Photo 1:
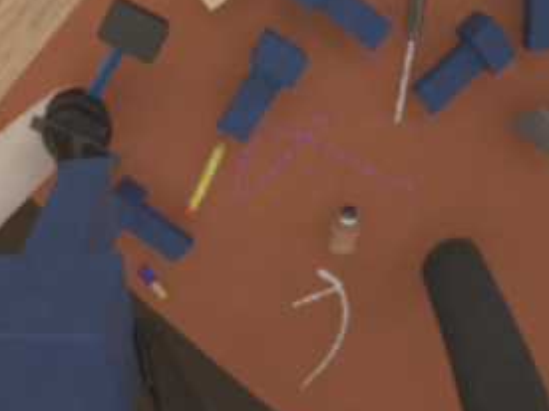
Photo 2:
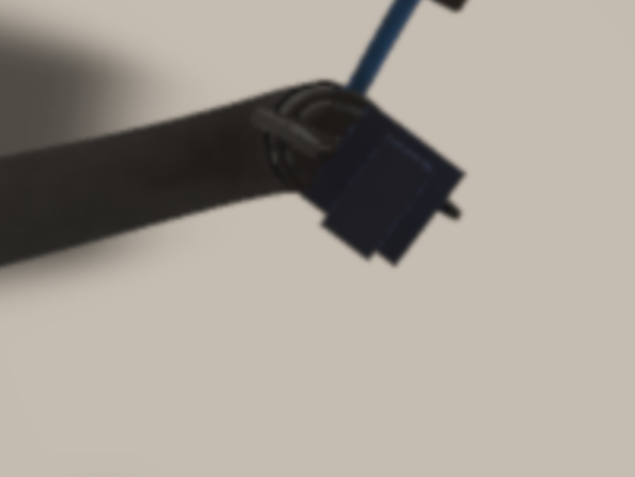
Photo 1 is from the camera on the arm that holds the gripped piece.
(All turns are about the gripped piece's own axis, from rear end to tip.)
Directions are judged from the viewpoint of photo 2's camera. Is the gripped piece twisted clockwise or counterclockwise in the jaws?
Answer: Clockwise
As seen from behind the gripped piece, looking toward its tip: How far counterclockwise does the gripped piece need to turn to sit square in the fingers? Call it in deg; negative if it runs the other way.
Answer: -12.1
